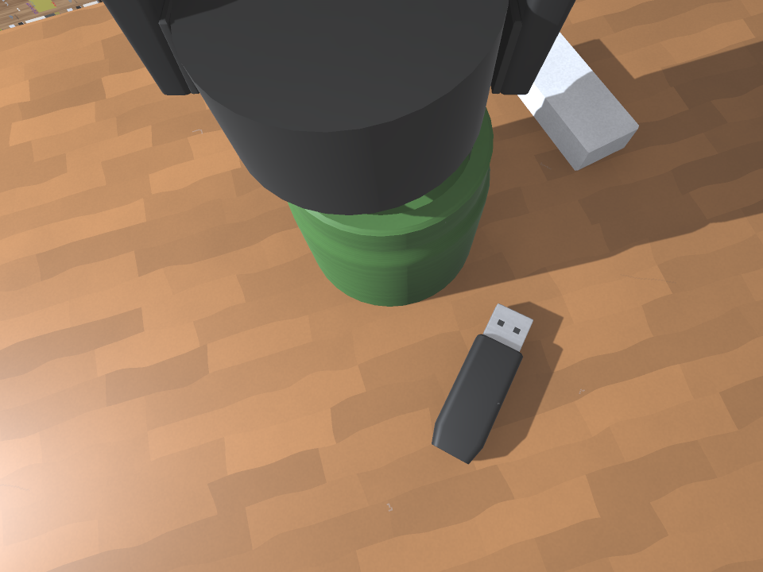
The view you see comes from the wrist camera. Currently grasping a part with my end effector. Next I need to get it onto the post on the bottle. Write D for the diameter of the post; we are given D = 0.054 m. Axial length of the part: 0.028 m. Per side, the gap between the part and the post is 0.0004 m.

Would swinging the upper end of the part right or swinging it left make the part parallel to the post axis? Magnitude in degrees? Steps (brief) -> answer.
Lower end at [355, 100]
20 mm back along its center line: [342, 27]
If it were straight, that would be at [343, 27]
The difference has a component of 0.9 px left
At about 5.35 px/mm, that's 0.9 / 5.35 = 0.2 mm
Its upper end leans asin(0.2 / 20) = 1° that way, so its lower end points right
Answer: Right, 1°
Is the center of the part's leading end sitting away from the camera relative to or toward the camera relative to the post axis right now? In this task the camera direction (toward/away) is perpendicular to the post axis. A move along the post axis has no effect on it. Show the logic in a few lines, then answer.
Lower end at [355, 100], post at [382, 134]
Gap along the axis ≈ 10.1 mm
Pushed straight on, it lands at [359, 128]
Its miss has a component of 8.3 px away from the camera
Scale that way ≈ 3.4 px/mm
Offset = 8.3 / 3.4 = 2.4 mm
Answer: Away
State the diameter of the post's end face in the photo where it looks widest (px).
210 px
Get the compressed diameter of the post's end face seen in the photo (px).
177 px
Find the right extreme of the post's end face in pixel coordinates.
[487, 120]
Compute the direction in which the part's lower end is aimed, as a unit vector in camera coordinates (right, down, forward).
[0.07, 0.32, 0.94]
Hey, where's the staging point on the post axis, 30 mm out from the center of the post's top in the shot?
[374, 33]
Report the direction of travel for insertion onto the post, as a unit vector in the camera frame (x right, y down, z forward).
[0.06, 0.32, 0.95]
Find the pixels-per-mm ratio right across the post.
4.1
